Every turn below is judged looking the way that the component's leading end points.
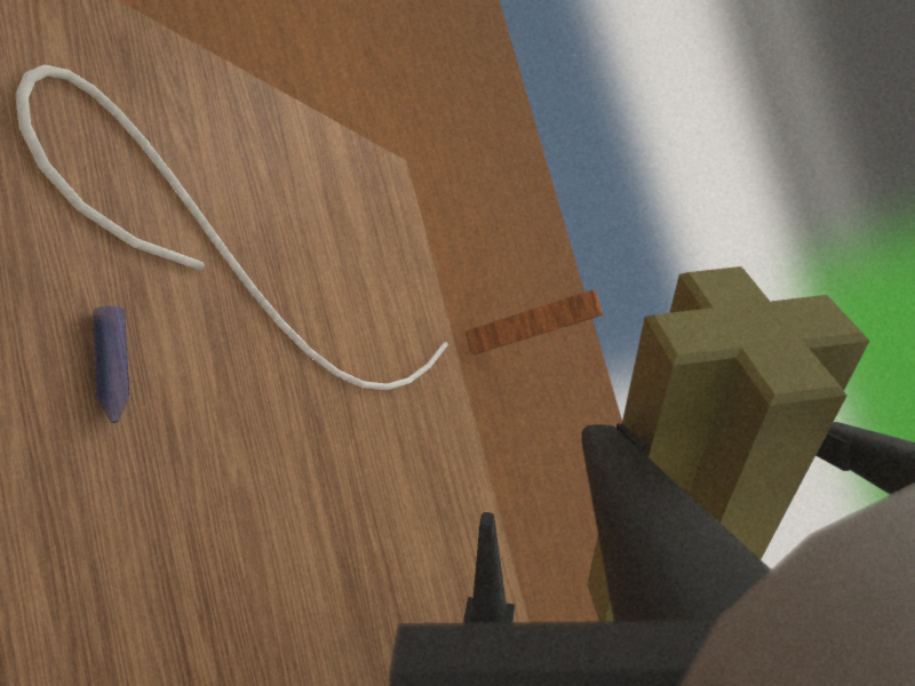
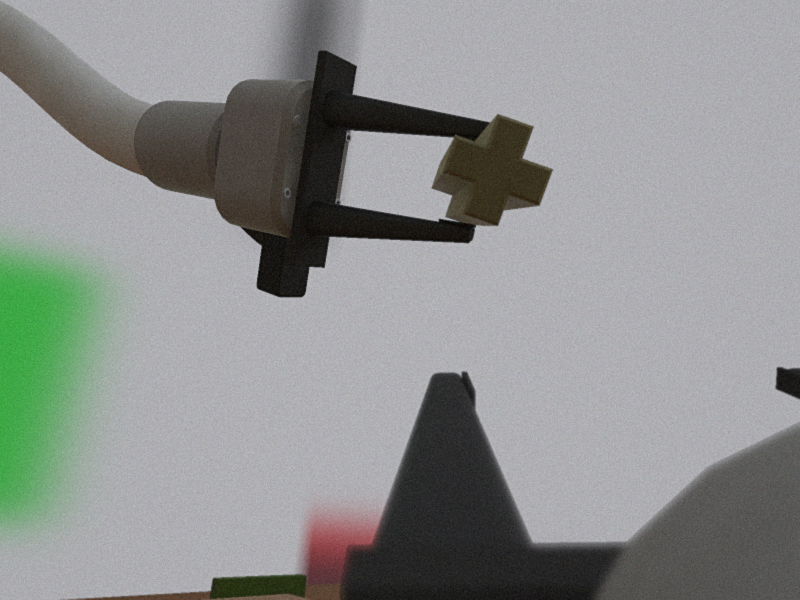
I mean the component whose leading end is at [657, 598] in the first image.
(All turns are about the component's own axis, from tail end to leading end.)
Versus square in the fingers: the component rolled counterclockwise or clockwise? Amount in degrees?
9 degrees counterclockwise
